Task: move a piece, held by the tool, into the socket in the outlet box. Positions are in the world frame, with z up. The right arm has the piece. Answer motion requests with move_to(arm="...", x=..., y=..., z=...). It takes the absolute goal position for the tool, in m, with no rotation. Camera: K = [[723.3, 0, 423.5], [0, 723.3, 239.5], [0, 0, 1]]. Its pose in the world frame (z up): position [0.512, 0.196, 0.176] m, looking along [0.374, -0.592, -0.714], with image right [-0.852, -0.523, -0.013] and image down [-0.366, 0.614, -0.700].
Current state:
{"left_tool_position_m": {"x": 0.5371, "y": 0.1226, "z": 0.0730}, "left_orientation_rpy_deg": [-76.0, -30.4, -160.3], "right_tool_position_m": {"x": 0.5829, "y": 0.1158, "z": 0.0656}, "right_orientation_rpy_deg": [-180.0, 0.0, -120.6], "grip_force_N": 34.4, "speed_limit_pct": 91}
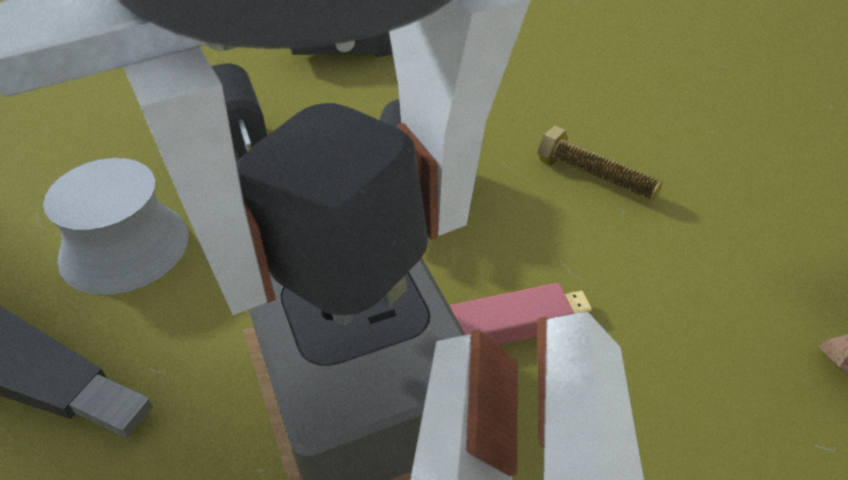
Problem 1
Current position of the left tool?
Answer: {"x": 0.5371, "y": 0.1226, "z": 0.0730}
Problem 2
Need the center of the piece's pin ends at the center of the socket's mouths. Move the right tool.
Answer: move_to(arm="right", x=0.5900, y=0.1102, z=0.0538)
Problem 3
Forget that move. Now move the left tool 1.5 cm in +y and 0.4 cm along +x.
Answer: move_to(arm="left", x=0.5411, y=0.1376, z=0.0730)
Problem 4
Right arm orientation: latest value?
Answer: [-180.0, 0.0, -120.6]
